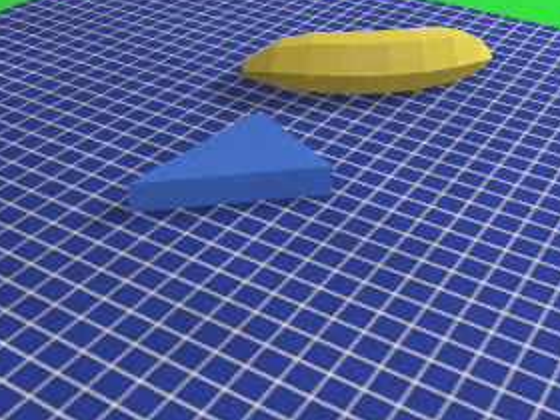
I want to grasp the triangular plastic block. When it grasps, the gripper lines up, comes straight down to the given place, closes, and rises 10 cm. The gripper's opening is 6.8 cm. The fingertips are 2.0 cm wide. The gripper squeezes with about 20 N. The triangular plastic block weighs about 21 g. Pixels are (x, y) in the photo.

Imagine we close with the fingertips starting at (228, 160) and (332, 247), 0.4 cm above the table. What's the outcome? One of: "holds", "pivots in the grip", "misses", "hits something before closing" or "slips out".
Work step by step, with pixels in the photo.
Way in: a finger hits the triangular plastic block at (227, 129).
Answer: hits something before closing
